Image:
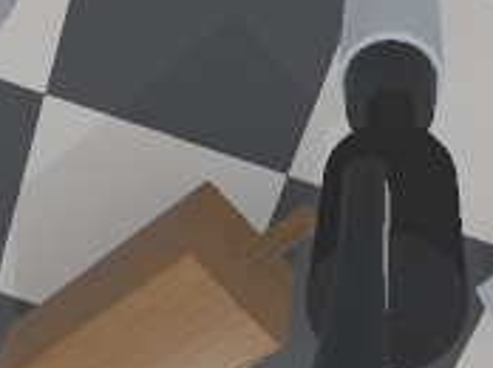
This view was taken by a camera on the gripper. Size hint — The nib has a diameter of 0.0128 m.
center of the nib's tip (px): x=389, y=130
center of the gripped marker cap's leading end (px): x=390, y=182
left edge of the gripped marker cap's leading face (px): x=322, y=181
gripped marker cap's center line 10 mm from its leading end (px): x=389, y=218
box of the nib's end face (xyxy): [374, 116, 404, 143]
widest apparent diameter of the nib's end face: 30 px
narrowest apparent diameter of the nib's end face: 27 px
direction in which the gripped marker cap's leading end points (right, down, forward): [0.05, -0.46, 0.89]
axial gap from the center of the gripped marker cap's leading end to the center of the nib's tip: 9.8 mm
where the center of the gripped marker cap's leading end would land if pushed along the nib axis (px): x=390, y=144
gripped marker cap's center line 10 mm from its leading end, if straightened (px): x=389, y=226
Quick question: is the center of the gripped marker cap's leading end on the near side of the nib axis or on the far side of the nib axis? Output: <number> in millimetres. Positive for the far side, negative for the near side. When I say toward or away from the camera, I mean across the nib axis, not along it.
2.0
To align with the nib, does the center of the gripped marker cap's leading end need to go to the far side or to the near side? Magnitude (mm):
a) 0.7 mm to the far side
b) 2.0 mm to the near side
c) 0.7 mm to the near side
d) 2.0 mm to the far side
b
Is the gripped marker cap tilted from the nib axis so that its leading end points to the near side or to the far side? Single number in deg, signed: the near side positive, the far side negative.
-6
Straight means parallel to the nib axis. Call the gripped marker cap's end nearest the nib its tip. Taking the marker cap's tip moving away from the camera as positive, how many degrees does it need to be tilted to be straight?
-6°
